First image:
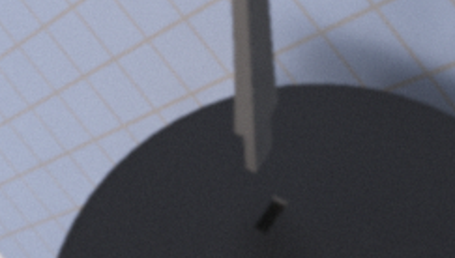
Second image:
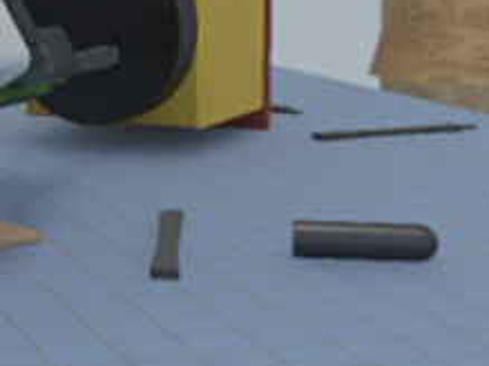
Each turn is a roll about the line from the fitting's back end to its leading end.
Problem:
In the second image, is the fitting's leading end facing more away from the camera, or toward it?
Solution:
away
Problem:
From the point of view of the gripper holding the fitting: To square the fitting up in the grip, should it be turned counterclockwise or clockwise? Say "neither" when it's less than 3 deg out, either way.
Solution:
counterclockwise
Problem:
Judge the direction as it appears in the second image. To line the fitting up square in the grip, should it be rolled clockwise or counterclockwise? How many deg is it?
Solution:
counterclockwise, 27 deg
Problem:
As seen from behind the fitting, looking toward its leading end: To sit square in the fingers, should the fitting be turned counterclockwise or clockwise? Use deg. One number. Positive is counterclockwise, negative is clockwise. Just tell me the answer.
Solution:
27
